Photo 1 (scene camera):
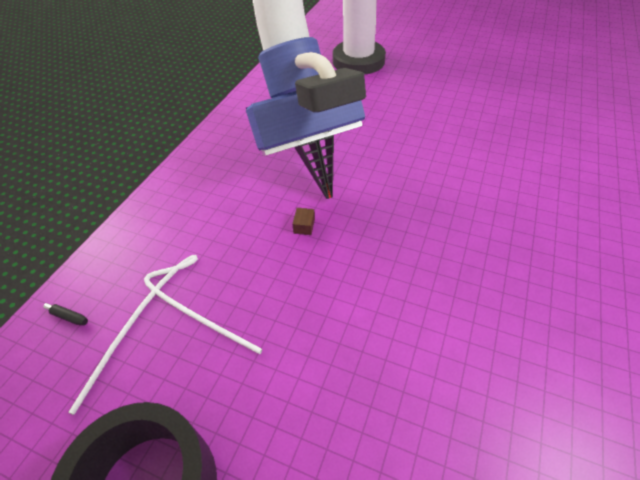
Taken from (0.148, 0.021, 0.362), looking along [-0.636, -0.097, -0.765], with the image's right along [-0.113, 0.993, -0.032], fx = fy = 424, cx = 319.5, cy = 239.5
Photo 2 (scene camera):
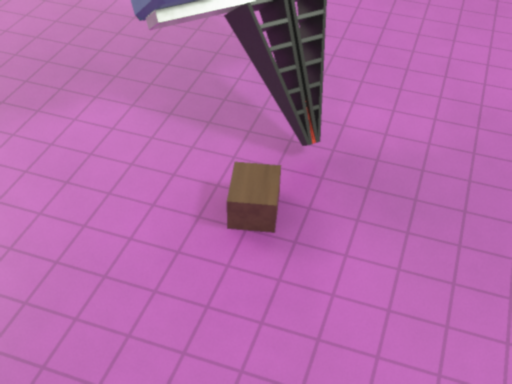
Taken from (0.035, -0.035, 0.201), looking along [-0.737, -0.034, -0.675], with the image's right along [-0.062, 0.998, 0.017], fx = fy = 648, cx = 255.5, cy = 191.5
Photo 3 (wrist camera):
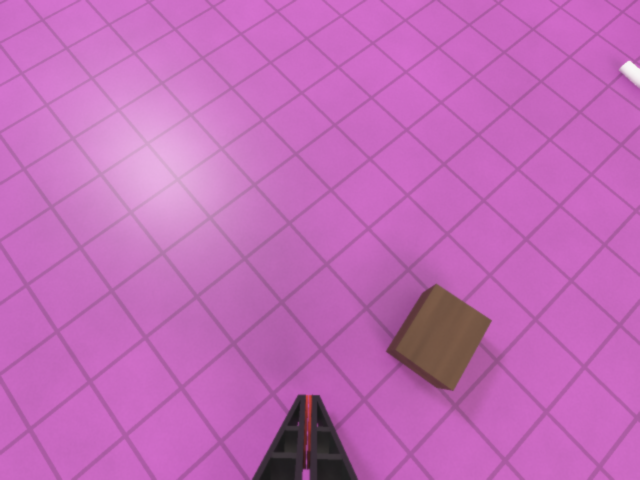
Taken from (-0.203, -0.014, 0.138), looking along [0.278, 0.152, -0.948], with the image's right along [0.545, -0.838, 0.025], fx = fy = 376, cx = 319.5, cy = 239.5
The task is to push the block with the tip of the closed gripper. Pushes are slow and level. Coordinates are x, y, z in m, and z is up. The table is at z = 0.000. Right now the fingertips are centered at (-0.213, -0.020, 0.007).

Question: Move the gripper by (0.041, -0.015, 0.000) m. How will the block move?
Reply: It slides, and turns clockwise by about 25° (seen from above).
